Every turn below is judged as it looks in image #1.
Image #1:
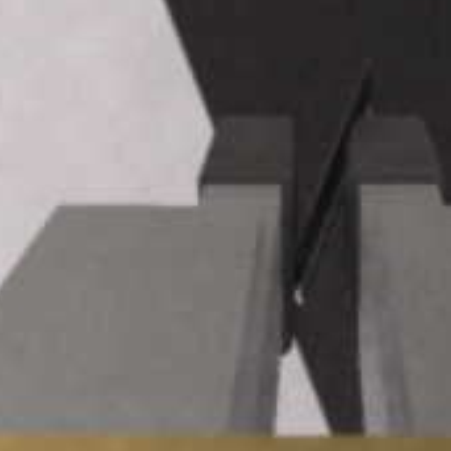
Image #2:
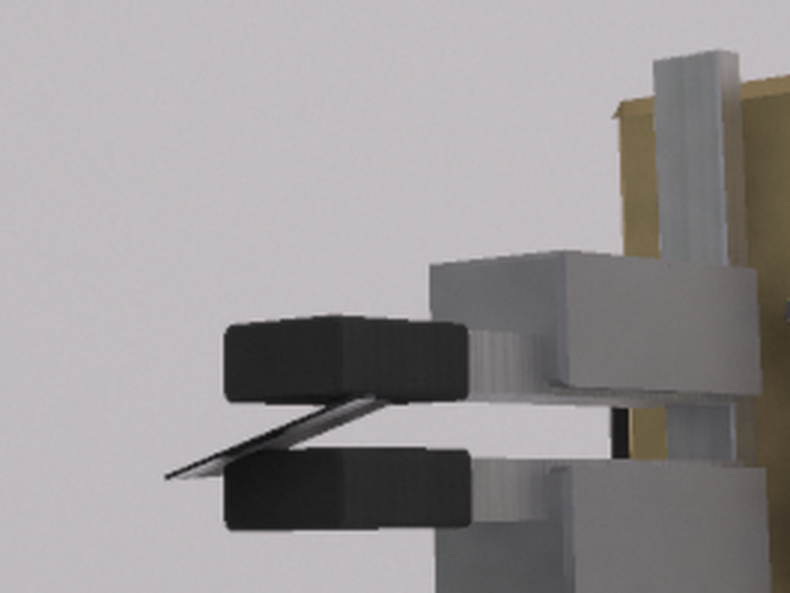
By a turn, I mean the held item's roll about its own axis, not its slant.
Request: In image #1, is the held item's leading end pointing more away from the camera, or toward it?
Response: away
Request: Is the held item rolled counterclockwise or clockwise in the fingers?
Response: clockwise
